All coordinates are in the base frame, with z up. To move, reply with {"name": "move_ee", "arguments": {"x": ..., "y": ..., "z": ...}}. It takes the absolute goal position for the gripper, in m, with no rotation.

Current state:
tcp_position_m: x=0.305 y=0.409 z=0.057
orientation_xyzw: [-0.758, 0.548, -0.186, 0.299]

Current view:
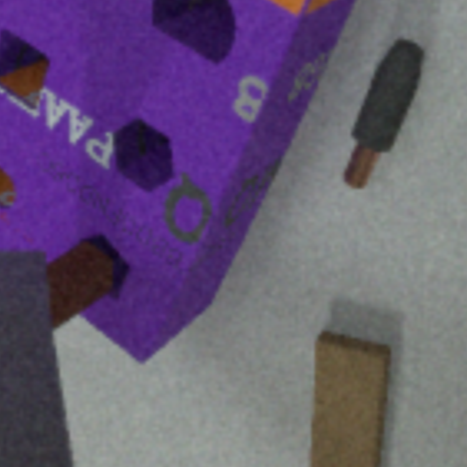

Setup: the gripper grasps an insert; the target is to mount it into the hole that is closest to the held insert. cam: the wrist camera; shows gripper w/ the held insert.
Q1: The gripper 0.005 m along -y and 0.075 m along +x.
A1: {"name": "move_ee", "arguments": {"x": 0.380, "y": 0.404, "z": 0.057}}
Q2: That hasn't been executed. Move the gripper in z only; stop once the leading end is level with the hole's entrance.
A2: {"name": "move_ee", "arguments": {"x": 0.305, "y": 0.409, "z": 0.055}}
